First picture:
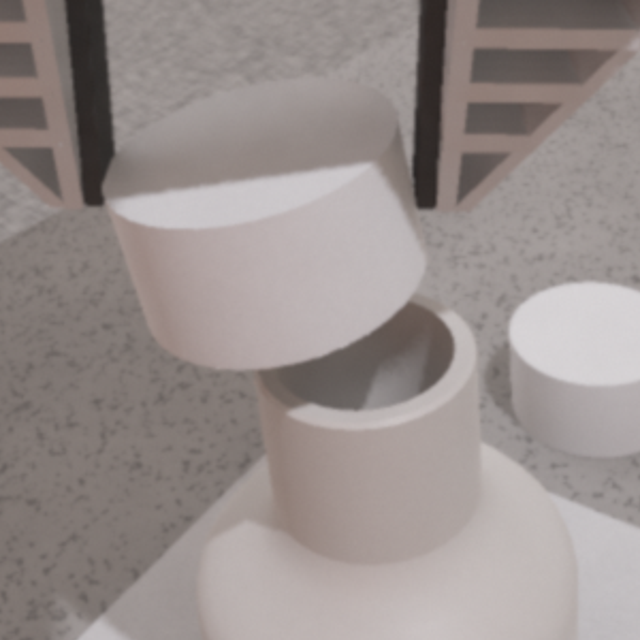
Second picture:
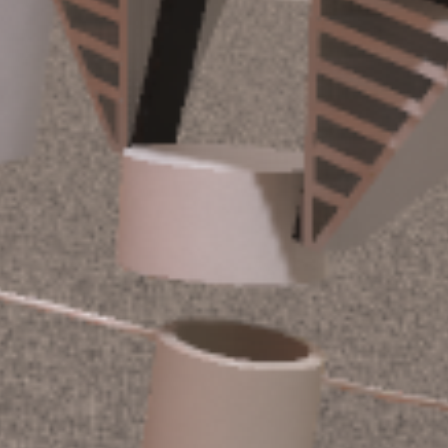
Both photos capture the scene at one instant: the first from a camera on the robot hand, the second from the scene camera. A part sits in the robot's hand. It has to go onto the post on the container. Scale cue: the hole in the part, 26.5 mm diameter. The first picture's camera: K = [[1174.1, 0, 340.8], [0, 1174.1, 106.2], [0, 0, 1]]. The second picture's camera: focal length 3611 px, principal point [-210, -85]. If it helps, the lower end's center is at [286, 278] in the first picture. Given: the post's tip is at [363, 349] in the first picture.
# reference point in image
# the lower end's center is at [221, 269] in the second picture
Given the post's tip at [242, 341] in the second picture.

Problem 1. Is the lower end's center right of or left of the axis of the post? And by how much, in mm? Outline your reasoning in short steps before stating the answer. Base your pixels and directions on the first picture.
Lower end at [286, 278], post at [363, 349]
Gap along the axis ≈ 8.7 mm
Pushed straight on, it lands at [294, 342]
Its miss has a component of 67.4 px left
Scale that way ≈ 8.94 px/mm
Offset = 67.4 / 8.94 = 7.5 mm
So: Left, 7.5 mm
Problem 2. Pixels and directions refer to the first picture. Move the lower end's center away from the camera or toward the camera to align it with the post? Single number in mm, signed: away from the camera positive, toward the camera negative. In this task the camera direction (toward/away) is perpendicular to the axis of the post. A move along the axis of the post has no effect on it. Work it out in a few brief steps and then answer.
The first picture: lower end at [286, 278], post at [363, 349]
The second picture: lower end at [221, 269], post at [242, 341]
Let g be the gap along the axis, d the offset away from the first picture's camera, and s the offset to the right in the first picture
s ≈ -7.5 mm
In the first picture it looks 8.4 mm out along the axis: 0.79 g + 0.61 d + 0.02 s = 8.4
In the second picture it looks -4.4 mm across the axis (right is positive): 0.59 d + 0.81 s = -4.4
Solving: g = 8.6 mm, d = 2.8 mm
So: -2.8
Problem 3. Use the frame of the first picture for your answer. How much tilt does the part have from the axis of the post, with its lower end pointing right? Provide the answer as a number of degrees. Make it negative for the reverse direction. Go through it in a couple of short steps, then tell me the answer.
Lower end at [286, 278]
10 mm back along its center line: [264, 201]
If it were straight, that would be at [276, 199]
The difference has a component of 11.3 px left
At about 9.44 px/mm, that's 11.3 / 9.44 = 1.2 mm
Its top leans asin(1.2 / 10) = 7° that way, so its lower end points right
So: 7
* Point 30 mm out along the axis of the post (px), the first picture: [339, 107]
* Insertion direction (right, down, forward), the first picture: [0.09, 0.90, 0.43]
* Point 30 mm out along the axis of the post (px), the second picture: [270, 143]
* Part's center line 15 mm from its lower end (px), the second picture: [227, 169]
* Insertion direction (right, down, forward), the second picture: [-0.12, 0.98, 0.15]
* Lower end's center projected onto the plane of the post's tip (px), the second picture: [214, 325]
